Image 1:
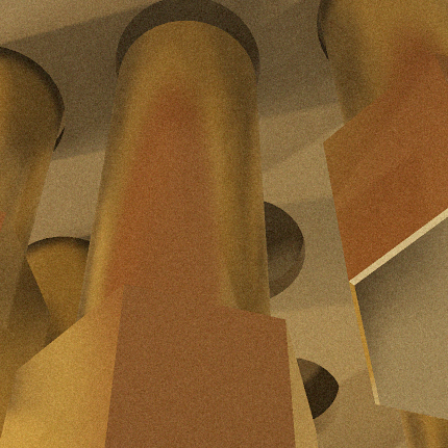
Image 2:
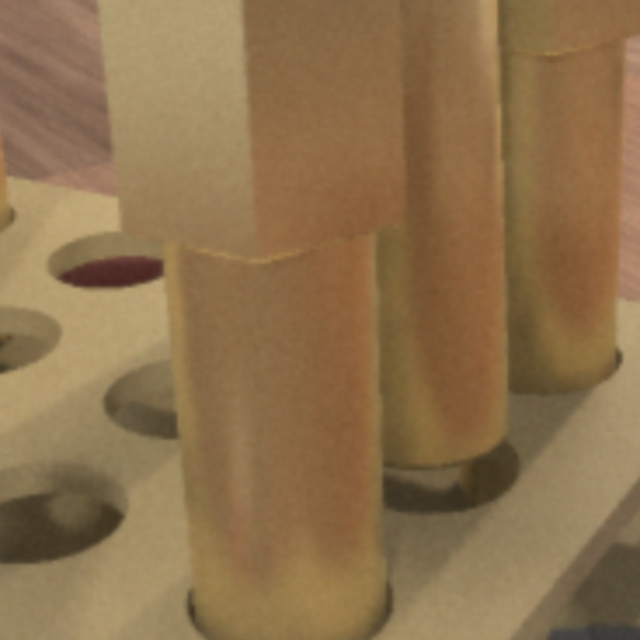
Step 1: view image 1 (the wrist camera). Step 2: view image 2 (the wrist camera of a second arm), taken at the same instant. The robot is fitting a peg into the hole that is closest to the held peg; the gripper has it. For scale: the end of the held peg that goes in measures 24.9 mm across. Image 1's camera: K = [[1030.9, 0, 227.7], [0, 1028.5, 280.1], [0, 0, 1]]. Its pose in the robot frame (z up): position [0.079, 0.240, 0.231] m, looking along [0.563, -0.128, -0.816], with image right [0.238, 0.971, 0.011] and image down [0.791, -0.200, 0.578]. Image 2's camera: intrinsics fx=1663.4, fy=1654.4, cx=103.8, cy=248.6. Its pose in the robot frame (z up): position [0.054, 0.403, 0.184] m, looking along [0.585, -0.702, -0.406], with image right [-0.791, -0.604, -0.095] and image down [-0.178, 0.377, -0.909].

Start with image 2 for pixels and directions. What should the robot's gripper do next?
It's lined up and straight, so push it straight in.
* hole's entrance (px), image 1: (187, 66)
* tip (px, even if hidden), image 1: (187, 80)
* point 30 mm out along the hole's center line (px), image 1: (183, 142)
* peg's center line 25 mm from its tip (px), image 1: (183, 150)
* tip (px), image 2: (422, 434)
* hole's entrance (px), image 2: (426, 463)
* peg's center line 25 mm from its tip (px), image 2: (413, 277)
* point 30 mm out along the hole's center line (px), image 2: (422, 278)
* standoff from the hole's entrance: 4.7 mm
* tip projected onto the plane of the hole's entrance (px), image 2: (422, 462)
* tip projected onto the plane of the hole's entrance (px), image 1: (188, 70)
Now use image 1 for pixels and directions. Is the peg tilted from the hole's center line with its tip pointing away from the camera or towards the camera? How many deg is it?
2.4° towards
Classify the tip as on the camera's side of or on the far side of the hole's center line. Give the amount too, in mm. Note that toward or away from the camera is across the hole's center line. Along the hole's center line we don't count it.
0.6 mm to the far side
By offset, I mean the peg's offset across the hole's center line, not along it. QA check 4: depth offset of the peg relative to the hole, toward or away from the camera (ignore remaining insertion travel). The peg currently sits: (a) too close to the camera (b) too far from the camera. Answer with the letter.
b
